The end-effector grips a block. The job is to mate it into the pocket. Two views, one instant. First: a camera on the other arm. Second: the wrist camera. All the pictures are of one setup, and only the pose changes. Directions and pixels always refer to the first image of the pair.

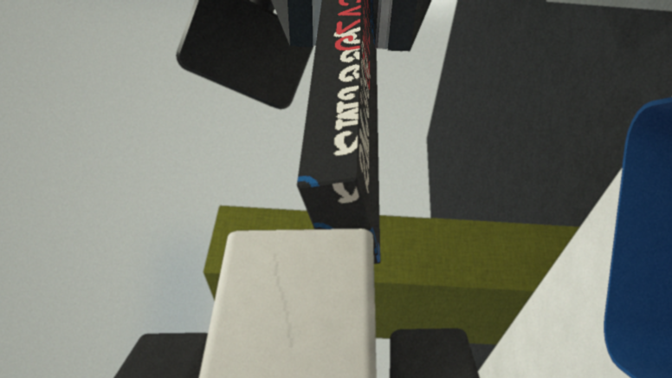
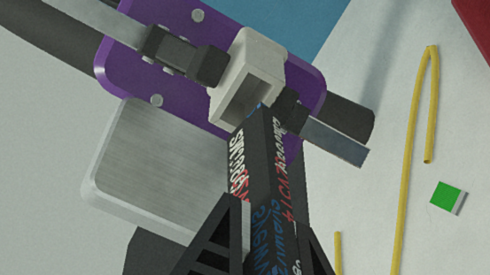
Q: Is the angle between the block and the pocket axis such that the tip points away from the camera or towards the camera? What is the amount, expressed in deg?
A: Towards, 2°

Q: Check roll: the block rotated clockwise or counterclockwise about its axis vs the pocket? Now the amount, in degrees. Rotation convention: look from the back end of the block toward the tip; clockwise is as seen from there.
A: Clockwise, 10°

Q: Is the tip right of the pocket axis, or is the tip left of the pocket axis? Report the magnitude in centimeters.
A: Right, 0.33 cm

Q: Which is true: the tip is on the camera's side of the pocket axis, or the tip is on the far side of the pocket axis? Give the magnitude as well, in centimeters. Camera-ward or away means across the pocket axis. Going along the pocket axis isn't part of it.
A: Camera's side, 0.28 cm

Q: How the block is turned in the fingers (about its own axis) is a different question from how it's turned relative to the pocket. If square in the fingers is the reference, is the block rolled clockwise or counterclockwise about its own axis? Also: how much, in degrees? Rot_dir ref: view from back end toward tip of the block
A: Clockwise, 14°

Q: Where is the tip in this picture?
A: (341, 229)

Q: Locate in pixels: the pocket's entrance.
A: (310, 291)

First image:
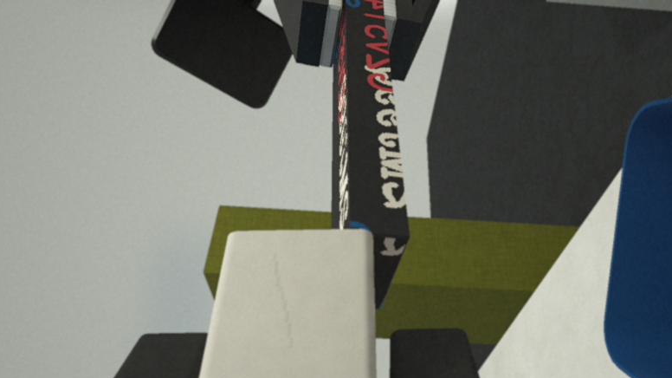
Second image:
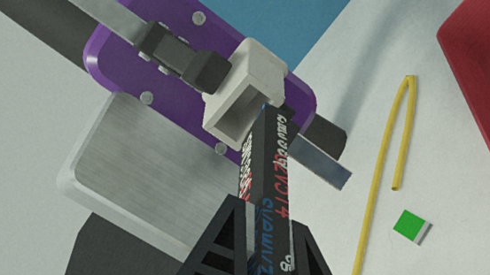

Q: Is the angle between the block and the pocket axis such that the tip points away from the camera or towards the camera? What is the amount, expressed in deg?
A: Towards, 1°

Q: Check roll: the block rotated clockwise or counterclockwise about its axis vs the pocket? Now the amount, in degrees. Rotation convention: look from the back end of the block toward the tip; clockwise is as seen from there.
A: Counterclockwise, 12°

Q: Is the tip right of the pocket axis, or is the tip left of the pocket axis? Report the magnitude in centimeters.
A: Right, 0.65 cm

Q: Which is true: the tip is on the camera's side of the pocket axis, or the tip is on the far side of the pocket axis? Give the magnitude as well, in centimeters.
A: Far side, 0.11 cm

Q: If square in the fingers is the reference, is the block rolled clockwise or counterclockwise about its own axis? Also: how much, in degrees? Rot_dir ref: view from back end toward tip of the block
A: 0°

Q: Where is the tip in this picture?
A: (366, 275)

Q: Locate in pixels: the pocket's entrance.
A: (310, 291)
